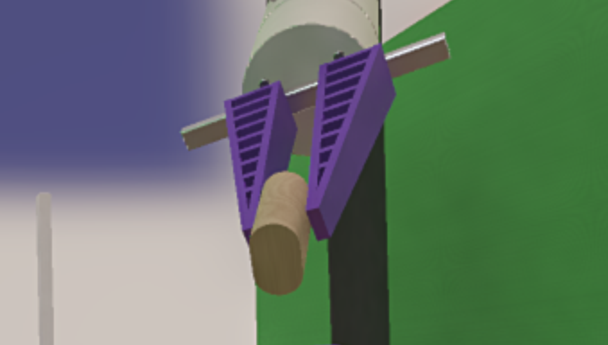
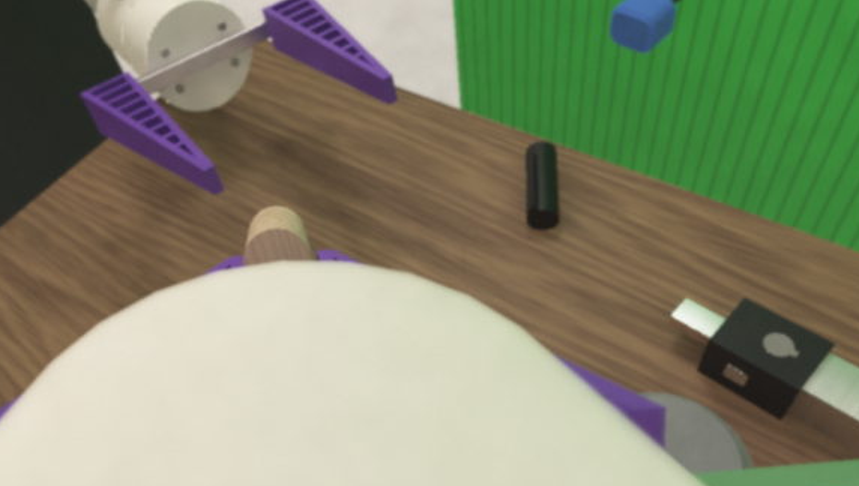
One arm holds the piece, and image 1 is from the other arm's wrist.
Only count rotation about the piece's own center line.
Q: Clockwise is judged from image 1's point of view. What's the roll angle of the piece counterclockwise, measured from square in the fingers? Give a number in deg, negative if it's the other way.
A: -13.7

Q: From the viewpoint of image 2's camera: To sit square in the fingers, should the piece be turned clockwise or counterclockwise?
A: clockwise
